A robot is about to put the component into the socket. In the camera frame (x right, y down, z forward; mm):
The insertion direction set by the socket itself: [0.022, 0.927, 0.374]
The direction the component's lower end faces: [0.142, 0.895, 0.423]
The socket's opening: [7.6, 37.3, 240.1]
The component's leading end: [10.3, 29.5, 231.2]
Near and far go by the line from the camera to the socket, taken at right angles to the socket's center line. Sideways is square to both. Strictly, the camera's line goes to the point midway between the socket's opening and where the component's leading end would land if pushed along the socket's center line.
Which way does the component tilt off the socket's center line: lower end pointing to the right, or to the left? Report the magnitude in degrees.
7 degrees right
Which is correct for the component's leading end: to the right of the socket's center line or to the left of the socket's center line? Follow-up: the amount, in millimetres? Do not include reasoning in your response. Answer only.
3 mm right
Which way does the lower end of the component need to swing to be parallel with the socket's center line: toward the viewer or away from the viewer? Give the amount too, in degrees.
4 degrees toward
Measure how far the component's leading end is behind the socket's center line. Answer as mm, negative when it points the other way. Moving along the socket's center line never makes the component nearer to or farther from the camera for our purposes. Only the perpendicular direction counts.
-5
